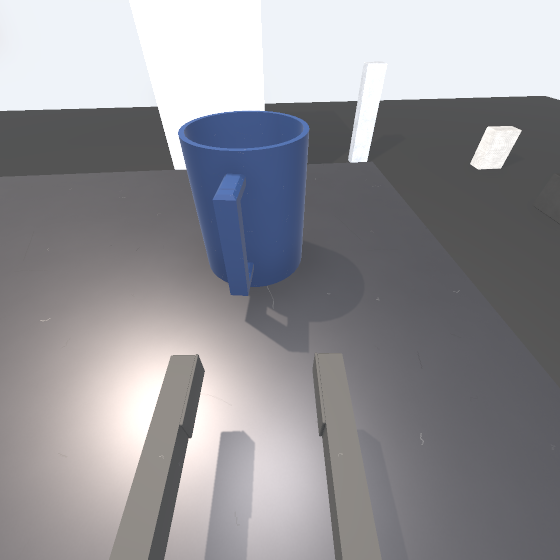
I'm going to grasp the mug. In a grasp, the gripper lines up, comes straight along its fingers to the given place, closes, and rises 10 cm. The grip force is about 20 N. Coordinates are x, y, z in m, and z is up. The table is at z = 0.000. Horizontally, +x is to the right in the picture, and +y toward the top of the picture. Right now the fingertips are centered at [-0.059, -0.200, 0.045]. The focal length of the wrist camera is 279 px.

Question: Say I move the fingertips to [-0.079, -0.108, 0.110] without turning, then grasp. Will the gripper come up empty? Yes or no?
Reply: Yes
